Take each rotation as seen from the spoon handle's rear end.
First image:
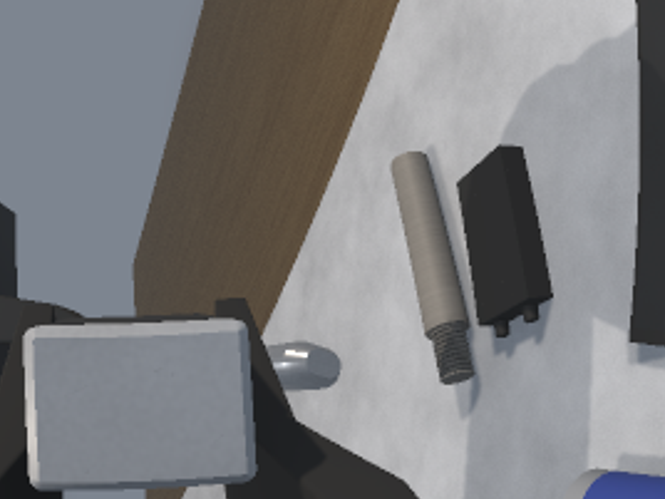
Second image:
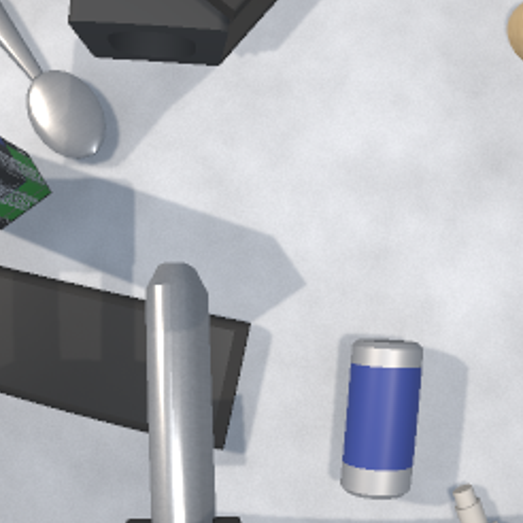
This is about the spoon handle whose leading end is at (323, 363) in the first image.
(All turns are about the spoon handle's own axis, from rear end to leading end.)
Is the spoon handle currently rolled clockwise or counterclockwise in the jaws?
counterclockwise
